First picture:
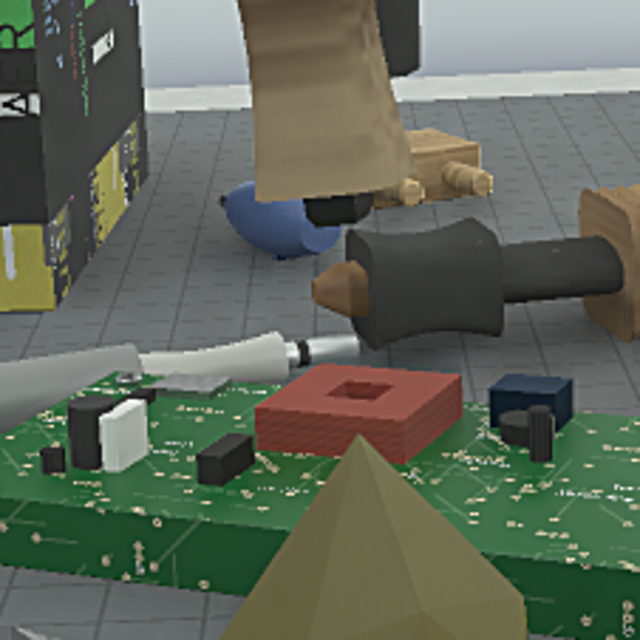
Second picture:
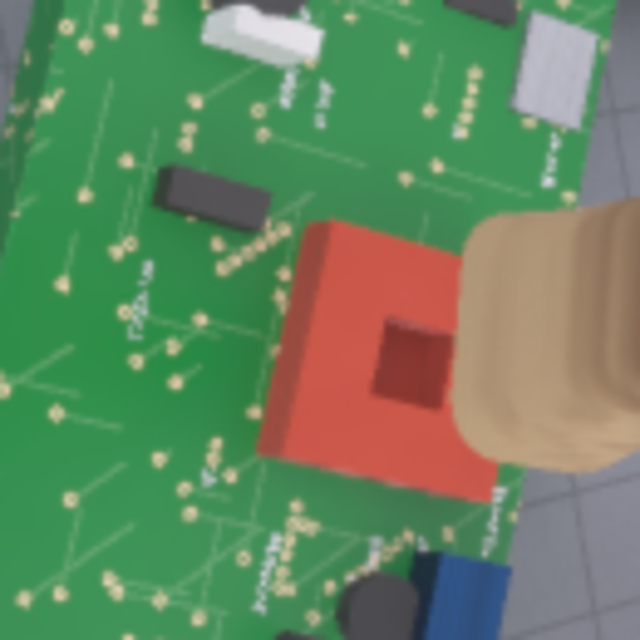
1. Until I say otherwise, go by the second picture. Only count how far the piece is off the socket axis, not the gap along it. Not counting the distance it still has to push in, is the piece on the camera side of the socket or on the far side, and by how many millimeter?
On the camera side, 3.5 mm.

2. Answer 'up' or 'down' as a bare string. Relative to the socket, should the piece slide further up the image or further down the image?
down

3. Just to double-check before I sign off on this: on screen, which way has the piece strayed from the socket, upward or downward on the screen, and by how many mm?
Upward, 0.7 mm

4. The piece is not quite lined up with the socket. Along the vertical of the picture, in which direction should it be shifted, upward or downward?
Downward

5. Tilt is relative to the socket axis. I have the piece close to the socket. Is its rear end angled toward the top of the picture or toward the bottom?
Top
